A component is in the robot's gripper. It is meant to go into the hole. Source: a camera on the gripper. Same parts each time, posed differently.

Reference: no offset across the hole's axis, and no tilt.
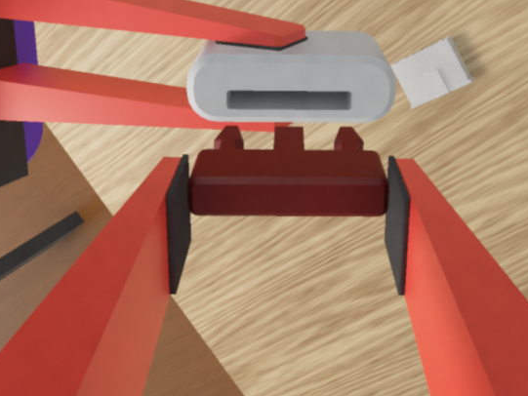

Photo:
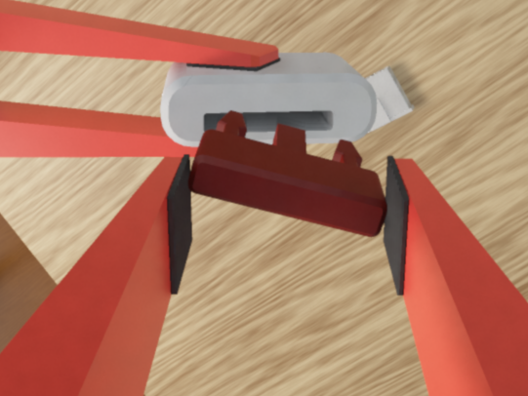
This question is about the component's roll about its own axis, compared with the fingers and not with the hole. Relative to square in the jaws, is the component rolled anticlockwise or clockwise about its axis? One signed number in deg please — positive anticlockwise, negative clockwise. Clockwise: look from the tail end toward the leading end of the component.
-15
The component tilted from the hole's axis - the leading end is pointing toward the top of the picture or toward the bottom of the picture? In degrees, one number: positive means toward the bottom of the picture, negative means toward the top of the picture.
-3
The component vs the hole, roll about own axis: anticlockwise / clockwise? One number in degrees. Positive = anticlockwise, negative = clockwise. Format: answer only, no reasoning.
-15
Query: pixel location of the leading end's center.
(289, 135)
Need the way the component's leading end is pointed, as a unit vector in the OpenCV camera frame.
[-0.02, -0.29, 0.96]

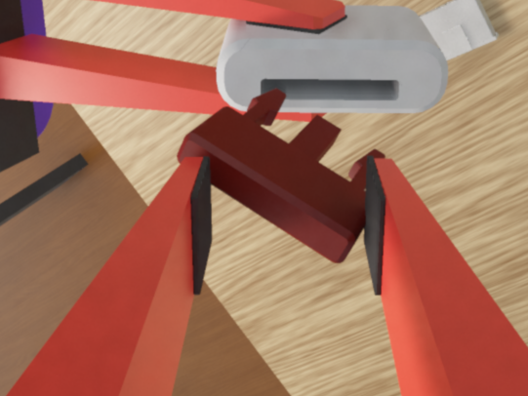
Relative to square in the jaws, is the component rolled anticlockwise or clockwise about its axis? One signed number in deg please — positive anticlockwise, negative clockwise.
-25
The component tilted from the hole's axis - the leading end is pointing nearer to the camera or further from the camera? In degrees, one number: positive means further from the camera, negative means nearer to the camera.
3
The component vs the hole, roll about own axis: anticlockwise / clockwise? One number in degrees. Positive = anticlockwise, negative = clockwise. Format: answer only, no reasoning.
-25
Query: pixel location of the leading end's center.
(325, 128)
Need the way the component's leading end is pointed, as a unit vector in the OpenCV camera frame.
[0.34, -0.34, 0.88]

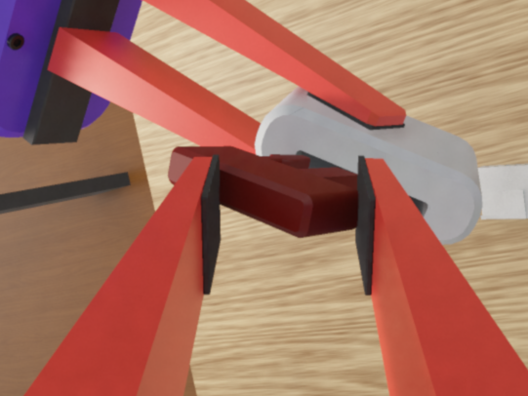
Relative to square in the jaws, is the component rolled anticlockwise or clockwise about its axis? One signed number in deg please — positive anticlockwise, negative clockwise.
-13
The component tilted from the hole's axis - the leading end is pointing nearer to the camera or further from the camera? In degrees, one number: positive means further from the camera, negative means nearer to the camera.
1
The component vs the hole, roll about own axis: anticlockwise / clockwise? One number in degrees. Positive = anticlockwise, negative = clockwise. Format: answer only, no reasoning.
13
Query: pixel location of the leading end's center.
(348, 180)
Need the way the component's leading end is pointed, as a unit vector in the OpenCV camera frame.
[0.63, 0.03, 0.78]
